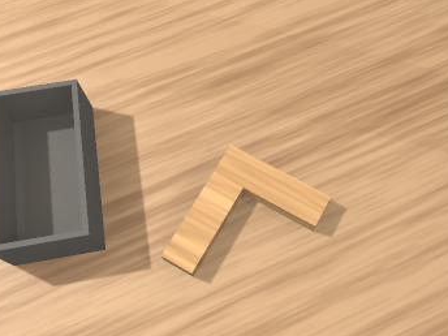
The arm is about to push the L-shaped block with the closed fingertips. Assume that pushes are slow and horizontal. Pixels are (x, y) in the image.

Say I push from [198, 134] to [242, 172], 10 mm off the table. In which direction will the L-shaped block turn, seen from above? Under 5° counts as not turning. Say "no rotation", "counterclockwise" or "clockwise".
clockwise
